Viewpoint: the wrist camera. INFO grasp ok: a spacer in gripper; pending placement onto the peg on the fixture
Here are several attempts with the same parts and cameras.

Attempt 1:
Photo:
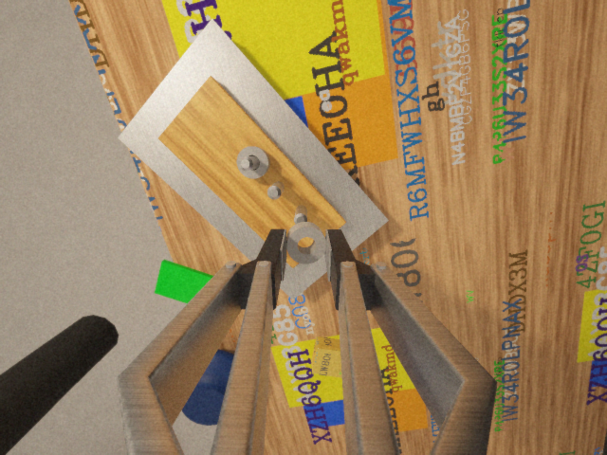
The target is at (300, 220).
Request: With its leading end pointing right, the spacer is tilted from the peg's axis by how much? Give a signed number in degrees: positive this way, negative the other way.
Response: -6
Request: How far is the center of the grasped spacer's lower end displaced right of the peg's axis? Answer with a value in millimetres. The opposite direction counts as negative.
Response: +4
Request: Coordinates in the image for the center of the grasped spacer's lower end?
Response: (304, 239)
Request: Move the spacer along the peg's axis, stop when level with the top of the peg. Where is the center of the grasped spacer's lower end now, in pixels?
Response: (305, 230)
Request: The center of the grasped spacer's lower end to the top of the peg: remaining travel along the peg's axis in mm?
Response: Can't tell exactly when looking along the axis: about 8 to 28 mm. A side view would help.

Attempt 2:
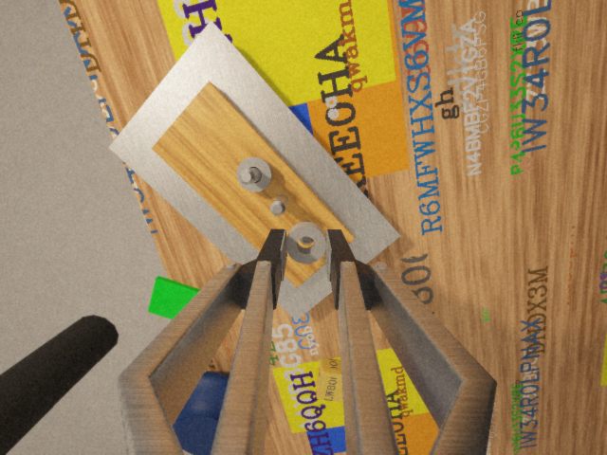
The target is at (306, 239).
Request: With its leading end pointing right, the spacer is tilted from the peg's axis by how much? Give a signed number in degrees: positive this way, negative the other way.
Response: 0
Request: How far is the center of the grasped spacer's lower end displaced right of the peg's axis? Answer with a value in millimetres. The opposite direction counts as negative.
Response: -1
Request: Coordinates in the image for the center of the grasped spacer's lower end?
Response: (306, 239)
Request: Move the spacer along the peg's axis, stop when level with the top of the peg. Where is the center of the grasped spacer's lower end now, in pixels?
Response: (306, 239)
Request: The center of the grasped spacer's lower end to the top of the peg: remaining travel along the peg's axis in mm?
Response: 1 mm

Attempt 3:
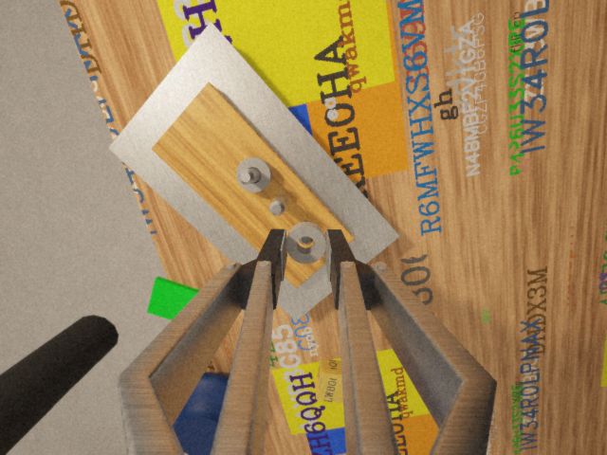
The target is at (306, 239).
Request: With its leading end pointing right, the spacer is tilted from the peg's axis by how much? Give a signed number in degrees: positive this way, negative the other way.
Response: 0
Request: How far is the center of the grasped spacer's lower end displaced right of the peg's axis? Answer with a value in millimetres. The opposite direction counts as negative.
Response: 0
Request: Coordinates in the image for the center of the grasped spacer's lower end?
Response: (306, 239)
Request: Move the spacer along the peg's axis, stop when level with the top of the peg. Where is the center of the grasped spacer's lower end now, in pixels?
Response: (306, 239)
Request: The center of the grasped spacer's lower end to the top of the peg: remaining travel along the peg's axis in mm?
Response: 1 mm

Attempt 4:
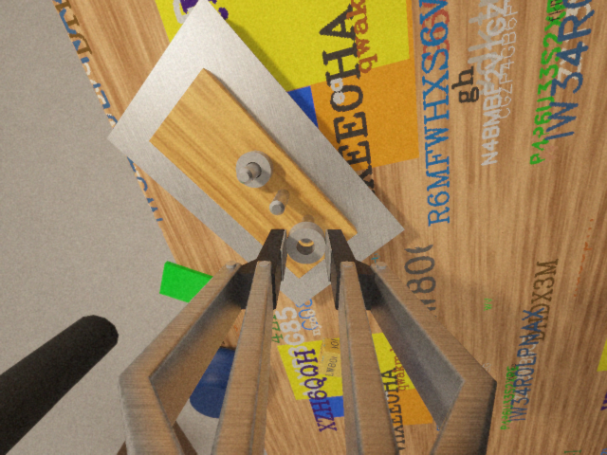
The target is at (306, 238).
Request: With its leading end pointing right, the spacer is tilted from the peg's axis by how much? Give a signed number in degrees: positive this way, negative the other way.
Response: 0
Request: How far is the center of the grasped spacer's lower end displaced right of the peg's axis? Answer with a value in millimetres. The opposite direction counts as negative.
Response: 0
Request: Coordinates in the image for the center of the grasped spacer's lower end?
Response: (306, 238)
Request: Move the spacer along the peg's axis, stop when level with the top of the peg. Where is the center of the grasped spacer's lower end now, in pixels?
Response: (306, 238)
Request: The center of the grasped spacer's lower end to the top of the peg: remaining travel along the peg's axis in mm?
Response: 1 mm

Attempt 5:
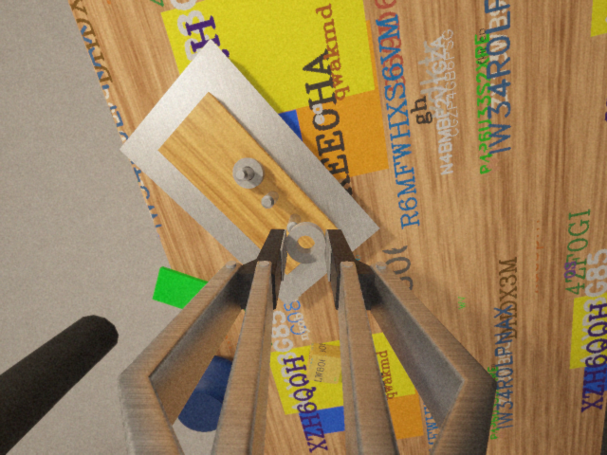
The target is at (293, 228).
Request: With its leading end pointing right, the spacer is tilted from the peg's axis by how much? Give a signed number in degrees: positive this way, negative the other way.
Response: +4
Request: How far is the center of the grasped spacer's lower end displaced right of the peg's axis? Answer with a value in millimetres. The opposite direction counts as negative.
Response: +11
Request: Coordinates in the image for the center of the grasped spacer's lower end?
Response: (306, 240)
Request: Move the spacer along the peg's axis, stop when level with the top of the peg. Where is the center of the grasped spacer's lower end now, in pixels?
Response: (306, 229)
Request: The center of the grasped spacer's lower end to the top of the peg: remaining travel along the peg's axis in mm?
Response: Can't tell exactly from this far: about 13 to 34 mm. A closer look would help.

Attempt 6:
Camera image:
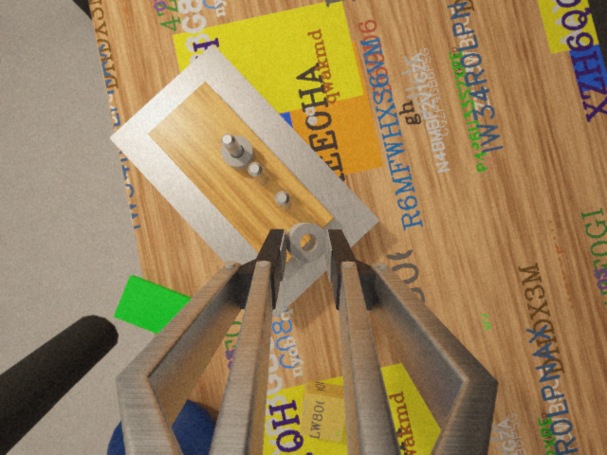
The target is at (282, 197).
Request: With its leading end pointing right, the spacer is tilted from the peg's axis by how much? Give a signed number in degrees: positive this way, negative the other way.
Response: -20
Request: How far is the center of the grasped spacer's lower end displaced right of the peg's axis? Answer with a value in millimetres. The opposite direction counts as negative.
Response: +15
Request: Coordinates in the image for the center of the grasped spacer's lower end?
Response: (302, 241)
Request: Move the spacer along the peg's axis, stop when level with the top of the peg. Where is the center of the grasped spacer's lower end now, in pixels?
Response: (303, 240)
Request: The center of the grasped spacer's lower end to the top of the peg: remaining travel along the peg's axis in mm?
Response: Can't tell exactly when looking along the axis: about 0 to 10 mm. A side view would help.

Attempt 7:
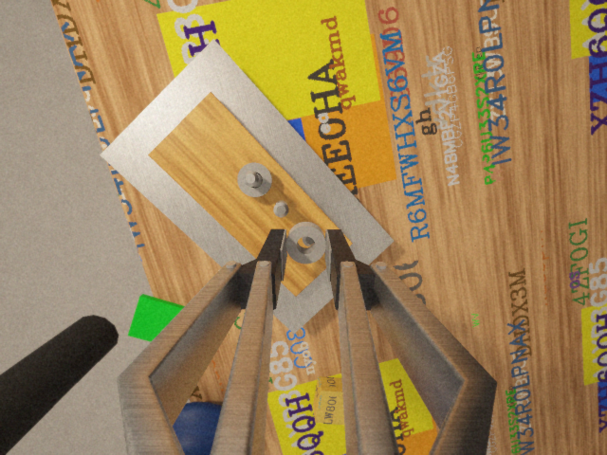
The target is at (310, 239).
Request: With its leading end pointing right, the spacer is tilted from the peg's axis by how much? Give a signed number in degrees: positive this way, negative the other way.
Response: +5
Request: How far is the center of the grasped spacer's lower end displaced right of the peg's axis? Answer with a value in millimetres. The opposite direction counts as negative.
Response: -3
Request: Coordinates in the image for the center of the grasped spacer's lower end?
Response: (306, 239)
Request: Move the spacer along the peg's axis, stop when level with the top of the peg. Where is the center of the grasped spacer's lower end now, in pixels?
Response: (305, 239)
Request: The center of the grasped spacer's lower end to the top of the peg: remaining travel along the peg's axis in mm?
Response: Can't tell exactly when looking along the axis: about 0 to 8 mm. A side view would help.

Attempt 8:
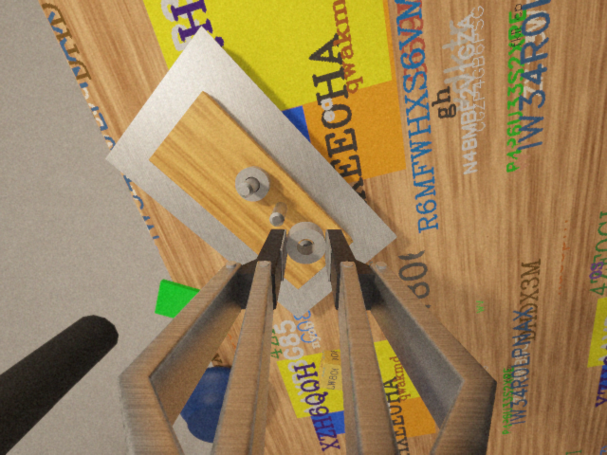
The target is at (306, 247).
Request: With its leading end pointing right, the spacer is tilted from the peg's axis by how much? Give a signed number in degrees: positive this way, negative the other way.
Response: -1
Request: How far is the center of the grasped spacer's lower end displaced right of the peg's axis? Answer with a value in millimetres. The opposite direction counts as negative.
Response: 0
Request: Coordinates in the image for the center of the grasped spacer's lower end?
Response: (305, 238)
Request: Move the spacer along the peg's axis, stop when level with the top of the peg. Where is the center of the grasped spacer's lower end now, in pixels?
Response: (305, 236)
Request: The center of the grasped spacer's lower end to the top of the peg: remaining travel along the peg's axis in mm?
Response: 4 mm
